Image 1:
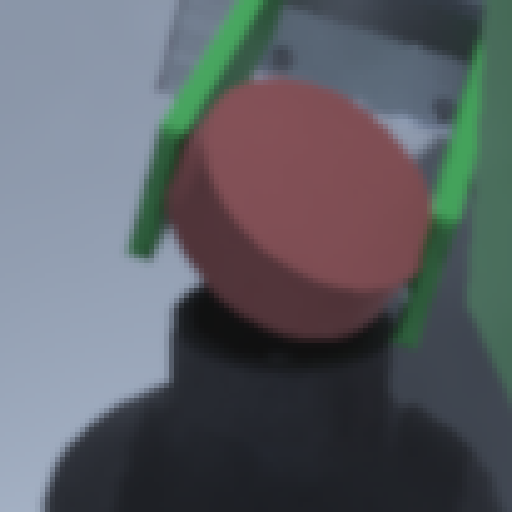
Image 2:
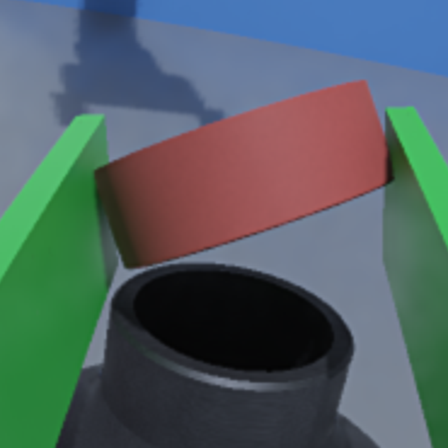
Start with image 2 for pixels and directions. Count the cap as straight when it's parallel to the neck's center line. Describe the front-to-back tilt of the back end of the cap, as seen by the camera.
Leaning away from the camera
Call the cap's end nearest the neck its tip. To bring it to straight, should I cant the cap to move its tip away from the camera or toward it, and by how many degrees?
Tip away from the camera, 18°
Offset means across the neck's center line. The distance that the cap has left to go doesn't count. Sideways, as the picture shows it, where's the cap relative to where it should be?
Too far right
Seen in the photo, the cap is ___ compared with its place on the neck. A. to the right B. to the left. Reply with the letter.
A
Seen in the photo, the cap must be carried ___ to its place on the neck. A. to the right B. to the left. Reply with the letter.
B
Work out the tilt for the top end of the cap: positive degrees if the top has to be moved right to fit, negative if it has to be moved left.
+31°
